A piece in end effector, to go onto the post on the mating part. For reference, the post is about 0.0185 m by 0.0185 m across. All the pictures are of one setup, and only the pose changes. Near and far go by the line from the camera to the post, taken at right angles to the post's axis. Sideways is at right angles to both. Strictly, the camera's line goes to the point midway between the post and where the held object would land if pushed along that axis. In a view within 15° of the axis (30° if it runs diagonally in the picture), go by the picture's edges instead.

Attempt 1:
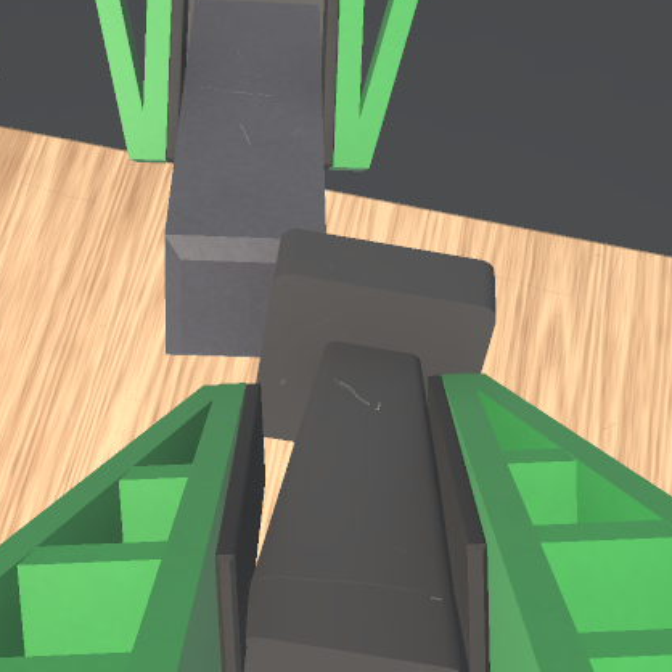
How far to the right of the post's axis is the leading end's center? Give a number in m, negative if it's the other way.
0.015
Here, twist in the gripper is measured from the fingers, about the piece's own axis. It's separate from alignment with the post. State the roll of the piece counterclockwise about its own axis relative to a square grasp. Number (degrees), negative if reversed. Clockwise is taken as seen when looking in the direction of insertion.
-11

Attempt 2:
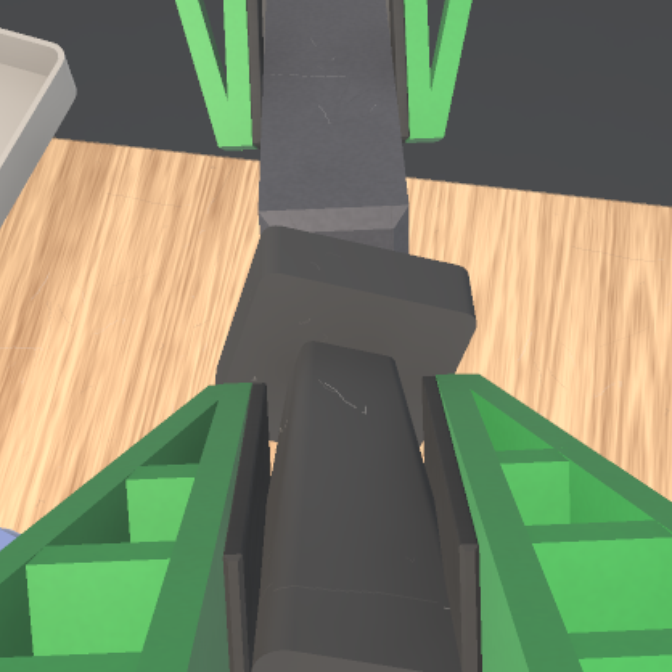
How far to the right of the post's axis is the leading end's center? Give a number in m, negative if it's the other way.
0.000
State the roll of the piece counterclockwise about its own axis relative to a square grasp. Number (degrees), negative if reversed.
-19

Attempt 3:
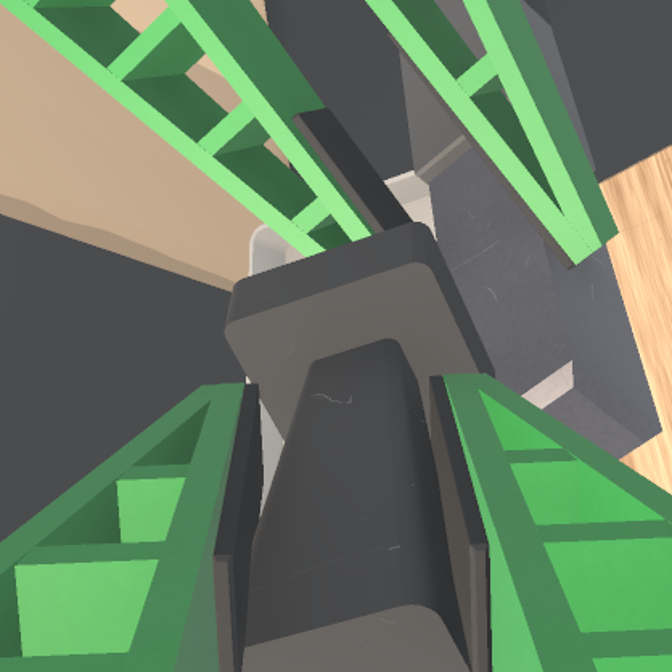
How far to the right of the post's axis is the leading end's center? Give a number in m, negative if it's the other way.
-0.022
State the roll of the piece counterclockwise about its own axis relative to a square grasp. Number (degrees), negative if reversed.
21

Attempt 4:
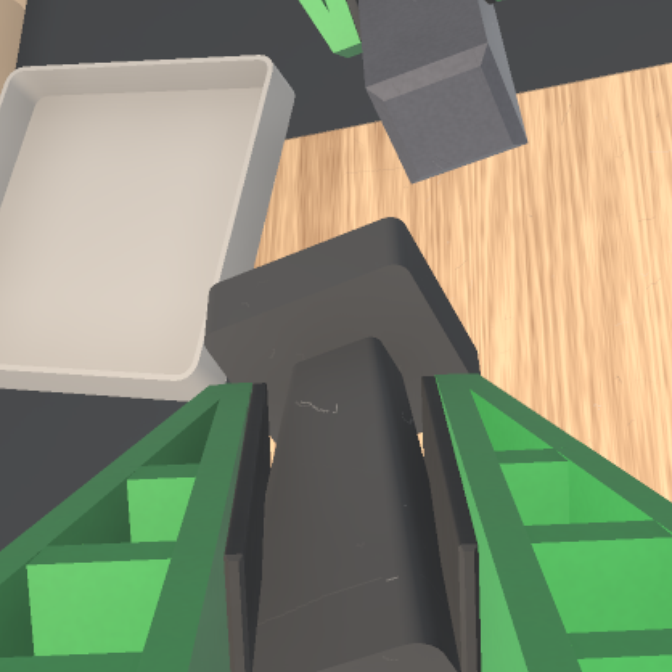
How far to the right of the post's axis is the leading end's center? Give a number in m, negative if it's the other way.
-0.016
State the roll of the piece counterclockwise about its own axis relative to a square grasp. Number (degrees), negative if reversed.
24

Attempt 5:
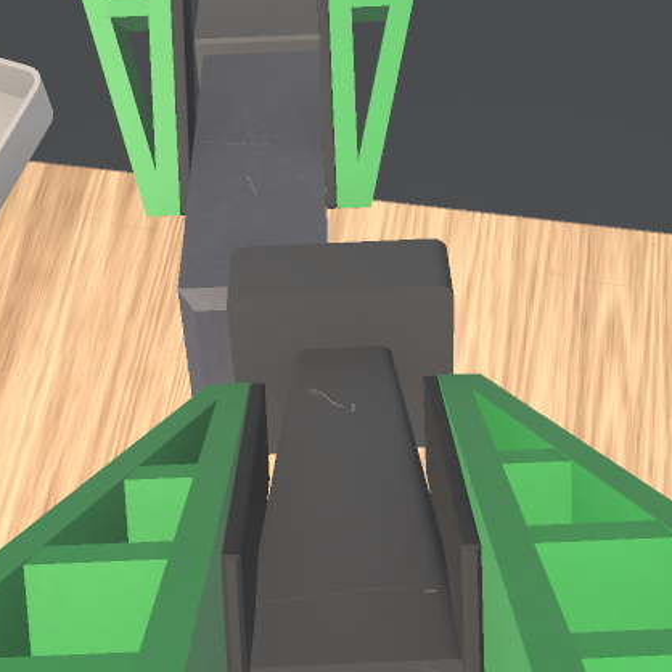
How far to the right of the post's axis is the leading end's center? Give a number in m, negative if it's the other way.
0.010
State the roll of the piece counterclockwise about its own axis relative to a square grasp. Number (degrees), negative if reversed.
0

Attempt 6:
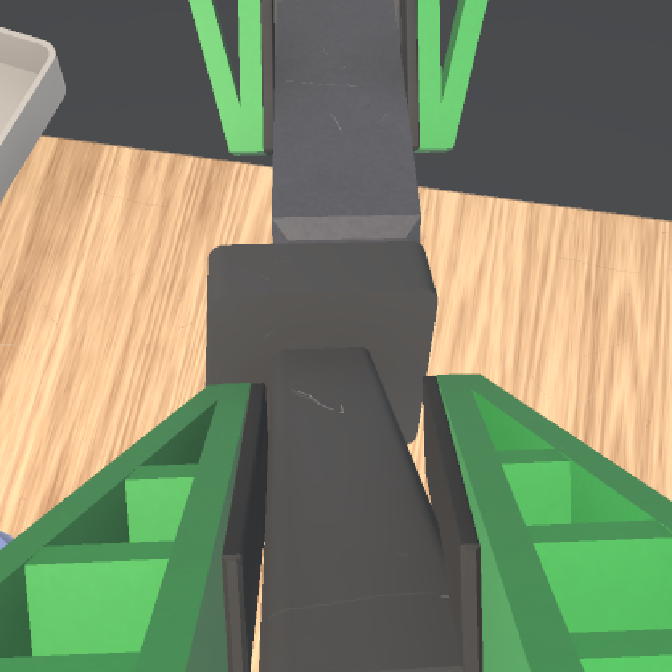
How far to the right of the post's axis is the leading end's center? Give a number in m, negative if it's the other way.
-0.004
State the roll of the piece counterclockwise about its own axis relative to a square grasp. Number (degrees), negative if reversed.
-6

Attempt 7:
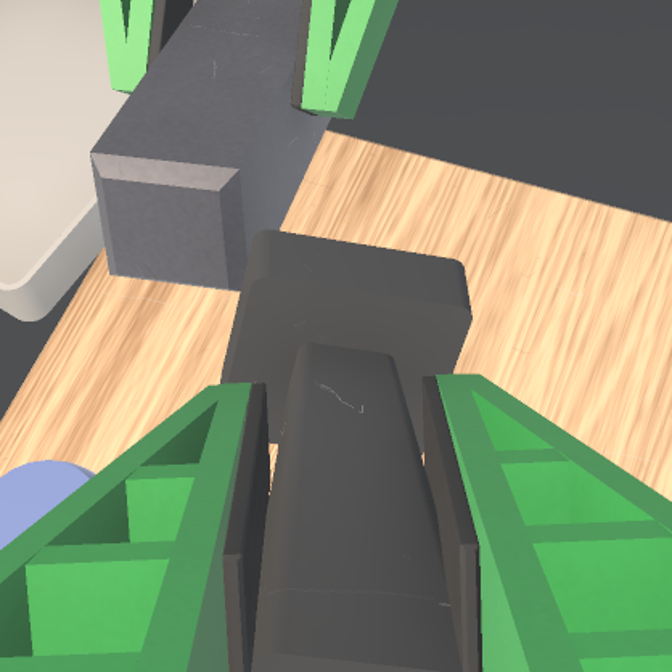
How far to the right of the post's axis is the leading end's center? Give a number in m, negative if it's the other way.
0.023
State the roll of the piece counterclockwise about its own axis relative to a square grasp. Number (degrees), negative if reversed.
-14

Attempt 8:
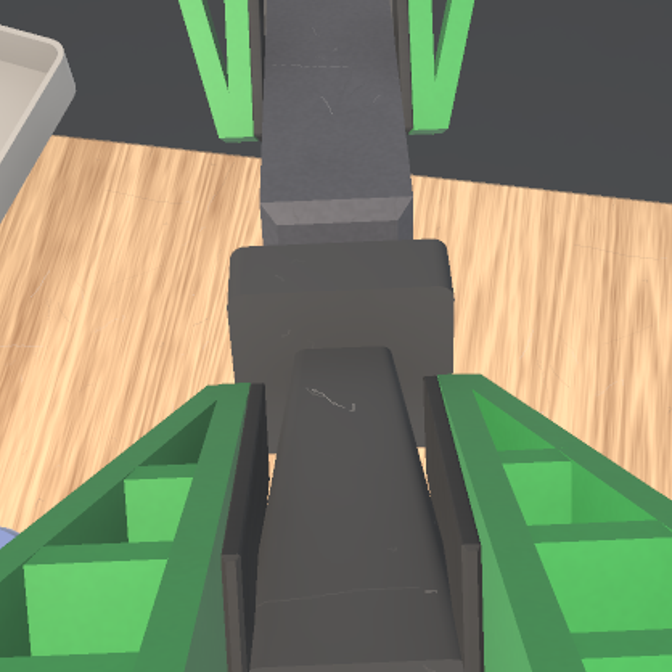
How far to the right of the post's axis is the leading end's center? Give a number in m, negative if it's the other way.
0.000
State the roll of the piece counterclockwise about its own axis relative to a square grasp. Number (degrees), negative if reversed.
0
